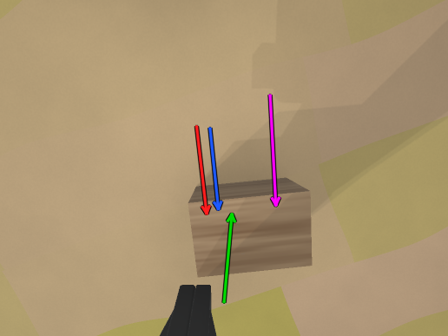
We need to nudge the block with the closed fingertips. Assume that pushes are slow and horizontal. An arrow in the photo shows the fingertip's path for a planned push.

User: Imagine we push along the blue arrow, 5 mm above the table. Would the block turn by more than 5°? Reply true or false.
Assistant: true
